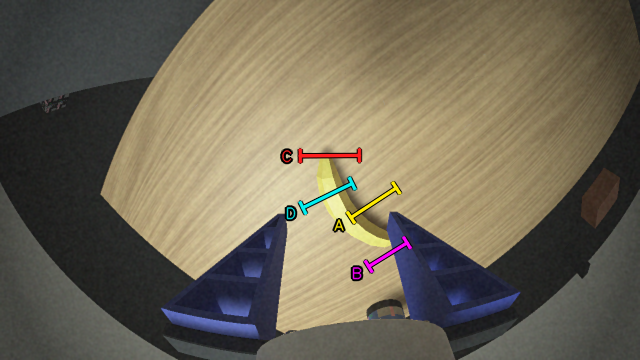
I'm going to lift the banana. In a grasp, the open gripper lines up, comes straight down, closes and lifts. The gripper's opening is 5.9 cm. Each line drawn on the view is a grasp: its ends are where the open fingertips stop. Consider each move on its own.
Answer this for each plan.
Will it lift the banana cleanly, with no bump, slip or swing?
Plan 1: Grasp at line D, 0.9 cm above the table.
Yes
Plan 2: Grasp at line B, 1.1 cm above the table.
No
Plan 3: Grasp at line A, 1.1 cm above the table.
No
